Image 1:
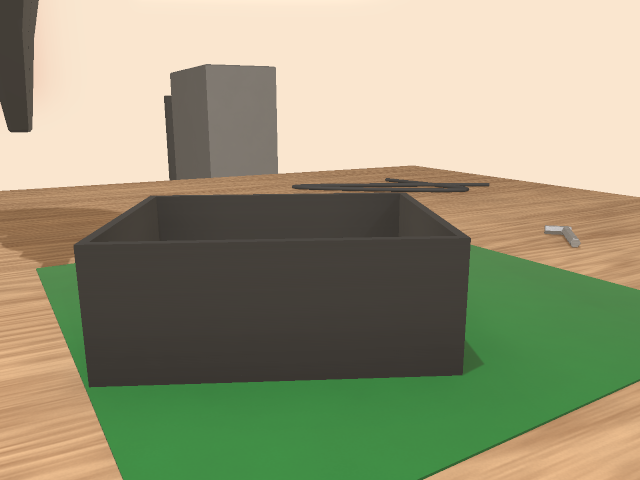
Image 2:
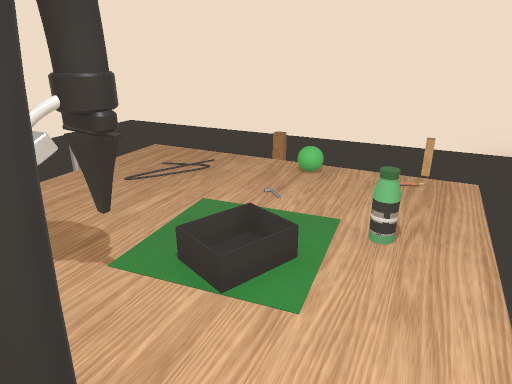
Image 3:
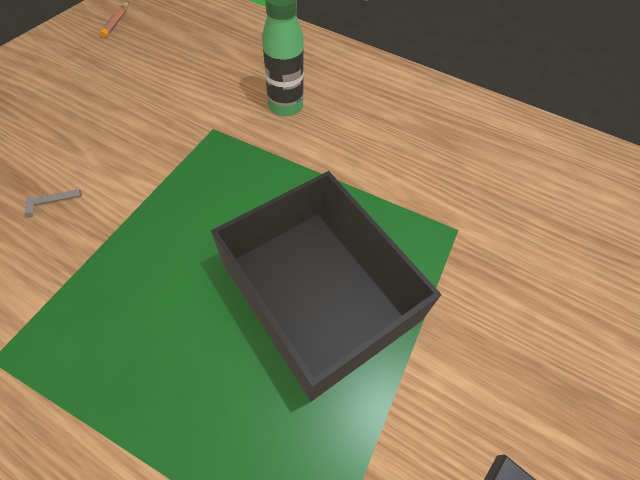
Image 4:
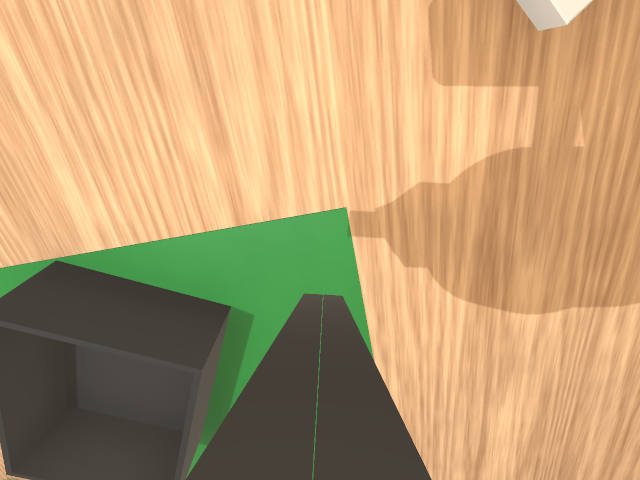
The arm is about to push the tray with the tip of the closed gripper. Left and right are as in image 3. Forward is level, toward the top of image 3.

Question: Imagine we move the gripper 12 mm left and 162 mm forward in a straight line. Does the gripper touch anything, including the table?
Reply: No
